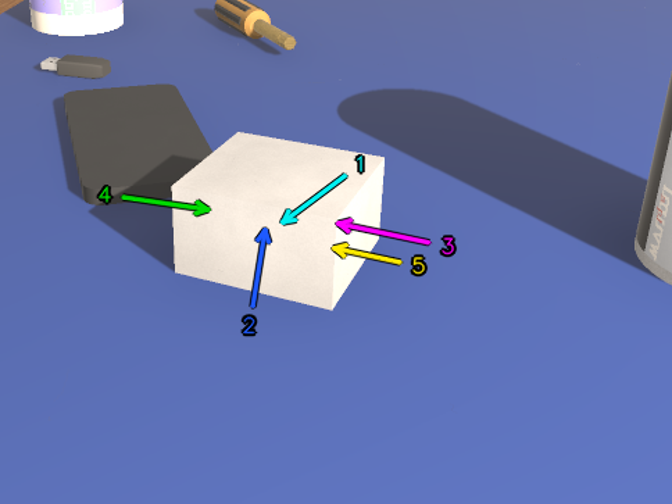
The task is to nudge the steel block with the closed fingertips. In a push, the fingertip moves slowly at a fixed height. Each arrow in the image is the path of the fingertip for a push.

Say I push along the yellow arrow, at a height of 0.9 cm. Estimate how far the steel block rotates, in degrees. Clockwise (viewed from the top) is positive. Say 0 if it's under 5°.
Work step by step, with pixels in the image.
The push goes from (399, 262) to (334, 248).
In the image, it goes mostly left.
The center of mass is at (281, 214). Projected to the push's height, it's at (280, 236).
The push's line passes through the center of mass.
Pushing left, through the center of mass, slides it with almost no turn.
Answer: 0
